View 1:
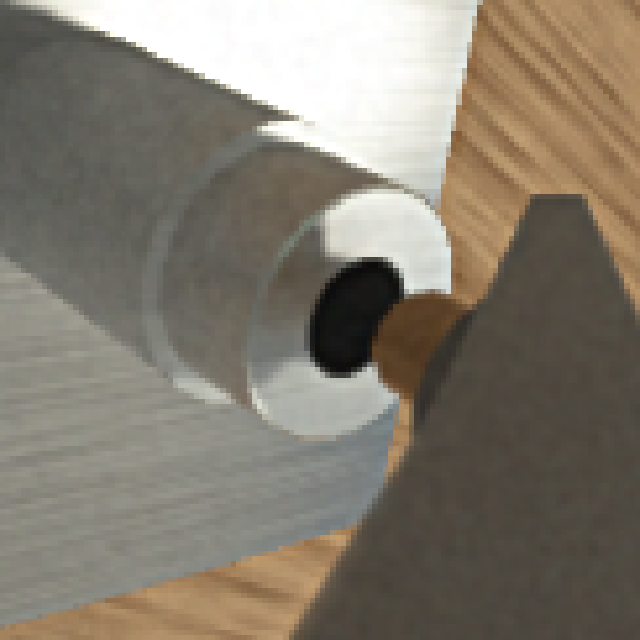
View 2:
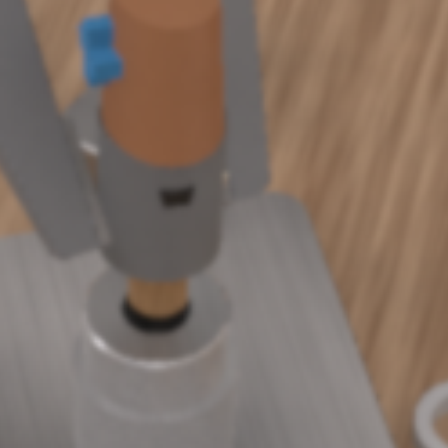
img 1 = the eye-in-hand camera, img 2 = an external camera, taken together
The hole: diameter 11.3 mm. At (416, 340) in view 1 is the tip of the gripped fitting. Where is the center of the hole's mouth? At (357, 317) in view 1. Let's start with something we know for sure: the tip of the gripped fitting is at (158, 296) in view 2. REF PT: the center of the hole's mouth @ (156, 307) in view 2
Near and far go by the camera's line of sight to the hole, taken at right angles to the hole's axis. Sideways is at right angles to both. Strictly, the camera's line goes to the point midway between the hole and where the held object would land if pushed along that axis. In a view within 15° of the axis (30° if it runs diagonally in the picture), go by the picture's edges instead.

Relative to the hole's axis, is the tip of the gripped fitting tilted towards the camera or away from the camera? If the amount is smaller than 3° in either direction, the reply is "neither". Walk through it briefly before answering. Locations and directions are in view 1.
Tip at (416, 340)
10 mm back along its center line: (490, 384)
If it were straight, that would be at (499, 386)
The difference has a component of 8.2 px towards the camera
At about 6.8 px/mm, that's 8.2 / 6.8 = 1.2 mm
Its back end leans asin(1.2 / 10) = 7° that way, so its tip points away from the camera
Final answer: Away
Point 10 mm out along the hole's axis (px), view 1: (436, 361)
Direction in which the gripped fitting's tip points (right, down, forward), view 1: [-0.68, -0.28, 0.68]
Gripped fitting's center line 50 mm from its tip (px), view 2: (164, 48)
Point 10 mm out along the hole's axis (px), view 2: (157, 268)
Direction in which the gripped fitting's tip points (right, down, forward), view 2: [0.00, 0.69, 0.73]
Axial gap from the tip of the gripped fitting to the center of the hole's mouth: 5.4 mm
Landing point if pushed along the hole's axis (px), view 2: (157, 317)
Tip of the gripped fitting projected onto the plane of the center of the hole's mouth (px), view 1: (374, 317)
